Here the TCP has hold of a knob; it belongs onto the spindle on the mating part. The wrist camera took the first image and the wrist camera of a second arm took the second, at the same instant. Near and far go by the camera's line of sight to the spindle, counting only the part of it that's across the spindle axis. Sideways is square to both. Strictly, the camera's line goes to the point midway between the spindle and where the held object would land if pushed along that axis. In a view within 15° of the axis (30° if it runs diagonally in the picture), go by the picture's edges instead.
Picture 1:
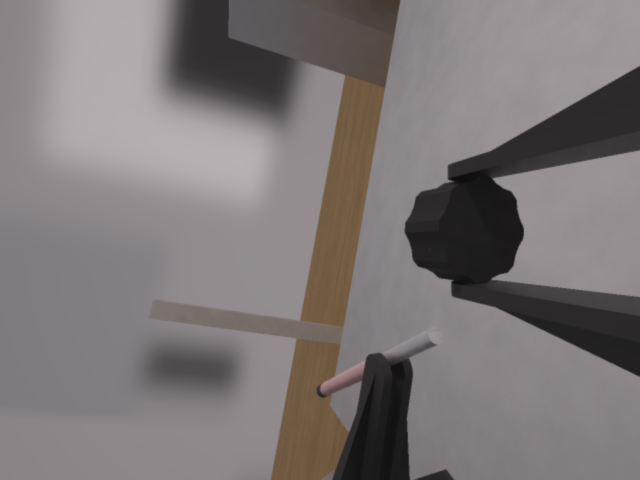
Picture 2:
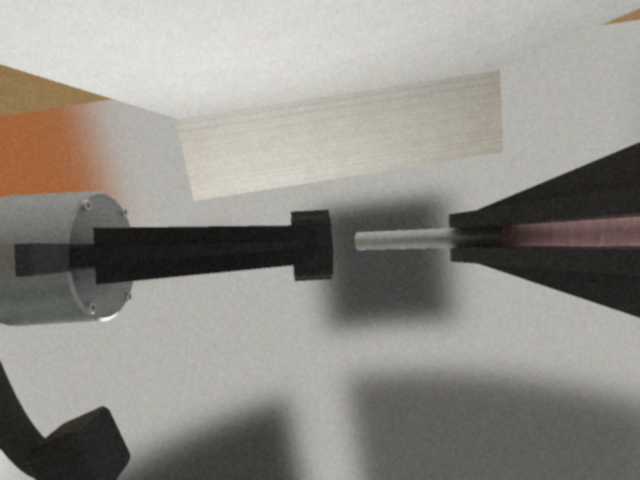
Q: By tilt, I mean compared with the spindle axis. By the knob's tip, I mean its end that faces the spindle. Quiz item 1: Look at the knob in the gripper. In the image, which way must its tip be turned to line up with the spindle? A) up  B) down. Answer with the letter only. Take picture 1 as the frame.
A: B
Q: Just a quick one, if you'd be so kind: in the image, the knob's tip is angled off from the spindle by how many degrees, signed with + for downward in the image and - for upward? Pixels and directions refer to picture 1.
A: -26.3°
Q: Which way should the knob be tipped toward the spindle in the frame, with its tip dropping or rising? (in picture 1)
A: dropping
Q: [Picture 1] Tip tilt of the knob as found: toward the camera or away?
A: As found, the tip is tilted 12.9° away from the camera.
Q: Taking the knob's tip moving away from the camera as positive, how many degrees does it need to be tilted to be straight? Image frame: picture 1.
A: -12.9°
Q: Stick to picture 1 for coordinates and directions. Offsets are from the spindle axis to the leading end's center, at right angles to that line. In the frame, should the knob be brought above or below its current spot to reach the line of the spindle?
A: Below
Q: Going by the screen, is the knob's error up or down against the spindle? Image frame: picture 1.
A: The error is up on the screen.
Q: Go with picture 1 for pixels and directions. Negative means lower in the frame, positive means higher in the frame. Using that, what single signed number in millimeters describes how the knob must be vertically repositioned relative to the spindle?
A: -29 mm
